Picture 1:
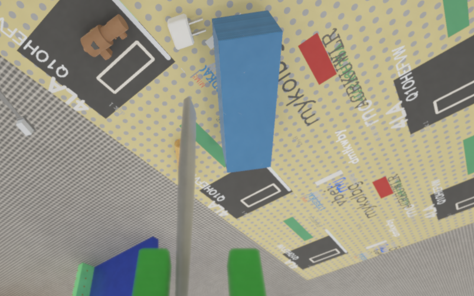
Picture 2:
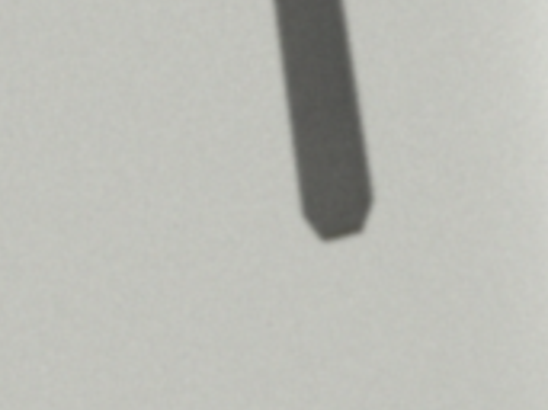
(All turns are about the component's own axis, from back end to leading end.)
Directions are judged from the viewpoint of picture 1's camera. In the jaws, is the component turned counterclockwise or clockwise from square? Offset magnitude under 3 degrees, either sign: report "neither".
Counterclockwise
